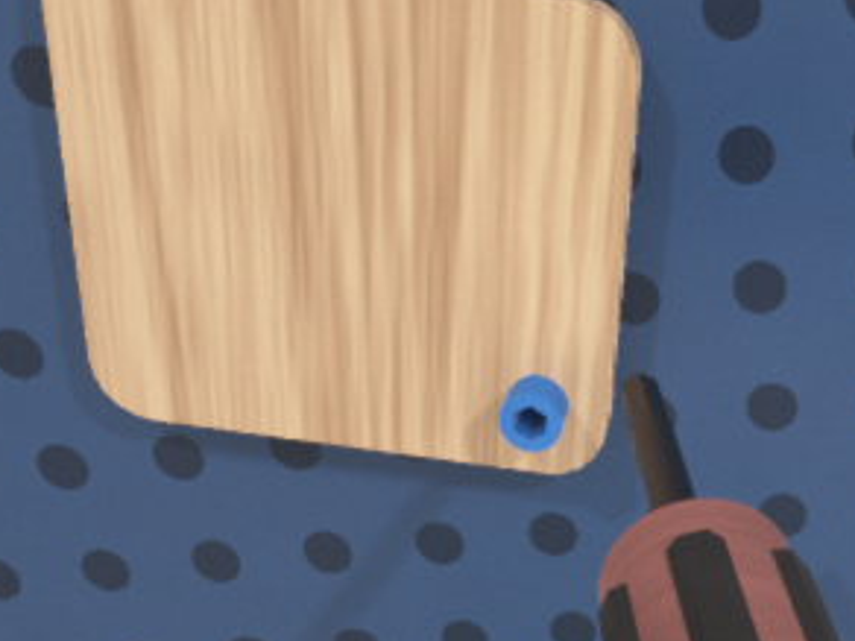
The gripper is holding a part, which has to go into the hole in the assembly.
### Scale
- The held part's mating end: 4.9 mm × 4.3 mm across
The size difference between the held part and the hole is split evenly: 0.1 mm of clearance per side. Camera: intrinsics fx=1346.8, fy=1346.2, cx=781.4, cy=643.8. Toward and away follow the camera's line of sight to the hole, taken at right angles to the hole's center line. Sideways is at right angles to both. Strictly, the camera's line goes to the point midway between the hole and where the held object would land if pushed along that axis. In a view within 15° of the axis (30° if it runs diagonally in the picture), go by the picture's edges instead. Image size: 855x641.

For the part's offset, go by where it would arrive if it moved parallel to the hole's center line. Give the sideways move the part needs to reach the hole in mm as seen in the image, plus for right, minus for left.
-11.9 mm

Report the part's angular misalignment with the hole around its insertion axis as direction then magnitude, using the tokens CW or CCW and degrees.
CCW 9

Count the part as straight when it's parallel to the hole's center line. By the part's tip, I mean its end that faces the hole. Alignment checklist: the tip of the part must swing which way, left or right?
right

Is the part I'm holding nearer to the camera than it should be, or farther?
It's nearer than it should be.

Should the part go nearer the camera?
No

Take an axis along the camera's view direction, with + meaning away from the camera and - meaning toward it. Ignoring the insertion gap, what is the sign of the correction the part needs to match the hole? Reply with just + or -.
+
